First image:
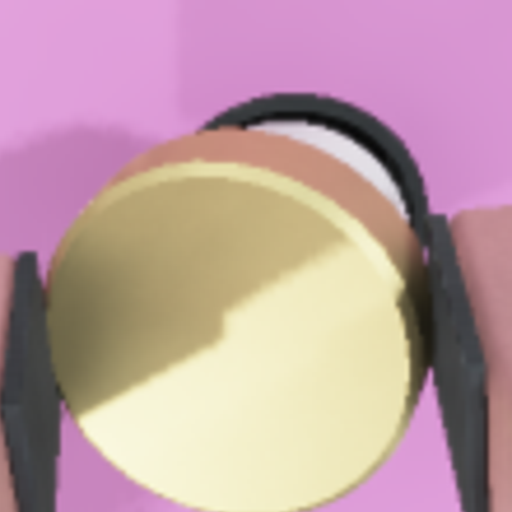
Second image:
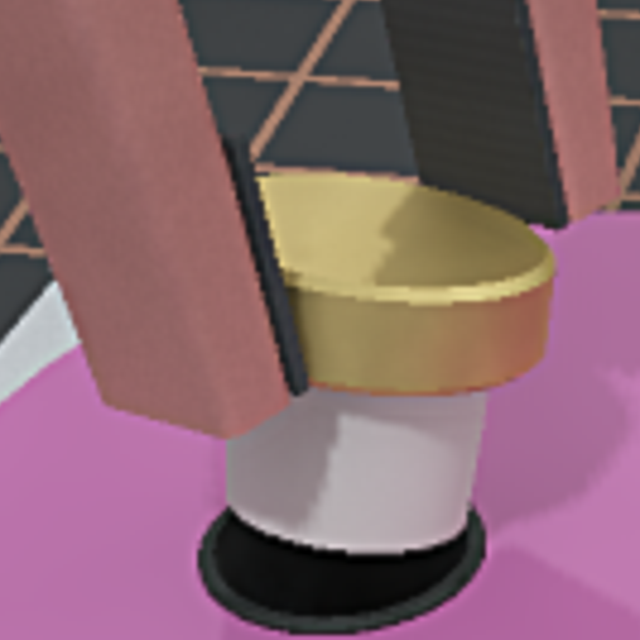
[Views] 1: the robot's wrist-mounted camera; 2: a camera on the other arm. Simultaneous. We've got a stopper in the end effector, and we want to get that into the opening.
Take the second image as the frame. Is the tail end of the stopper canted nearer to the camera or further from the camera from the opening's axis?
further

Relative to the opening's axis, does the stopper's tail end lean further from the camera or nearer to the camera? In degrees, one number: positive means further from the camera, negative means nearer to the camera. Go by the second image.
+11

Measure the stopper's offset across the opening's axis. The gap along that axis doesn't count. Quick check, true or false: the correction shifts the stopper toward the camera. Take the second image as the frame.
False
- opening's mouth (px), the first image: (292,227)
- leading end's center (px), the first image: (294,231)
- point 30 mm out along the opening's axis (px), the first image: (311,349)
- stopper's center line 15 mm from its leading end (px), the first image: (258,291)
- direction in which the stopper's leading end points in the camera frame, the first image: [0.30, -0.38, 0.88]
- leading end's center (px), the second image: (347,504)
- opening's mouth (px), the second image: (341,542)
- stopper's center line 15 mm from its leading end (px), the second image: (359,359)
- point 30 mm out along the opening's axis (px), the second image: (303,277)
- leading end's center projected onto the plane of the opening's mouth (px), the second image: (353,547)
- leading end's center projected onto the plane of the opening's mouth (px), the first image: (291,213)
